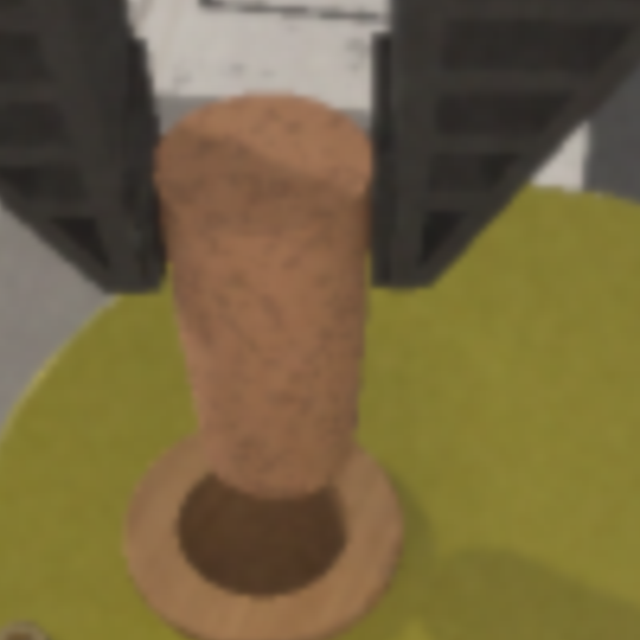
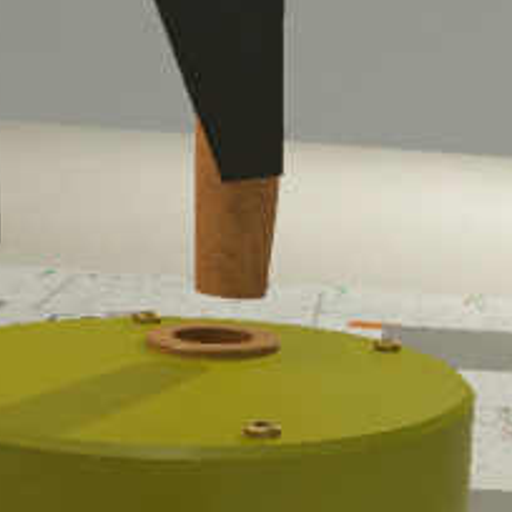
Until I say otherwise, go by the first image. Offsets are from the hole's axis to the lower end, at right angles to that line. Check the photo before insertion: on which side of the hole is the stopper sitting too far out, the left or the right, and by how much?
The right, 2.1 mm
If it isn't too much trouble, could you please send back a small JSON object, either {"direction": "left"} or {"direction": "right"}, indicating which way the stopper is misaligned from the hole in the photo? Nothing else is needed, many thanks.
{"direction": "right"}
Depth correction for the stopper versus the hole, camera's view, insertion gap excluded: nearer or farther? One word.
nearer
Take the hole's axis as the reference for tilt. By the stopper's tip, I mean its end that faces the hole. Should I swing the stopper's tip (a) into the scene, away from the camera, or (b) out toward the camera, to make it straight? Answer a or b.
a
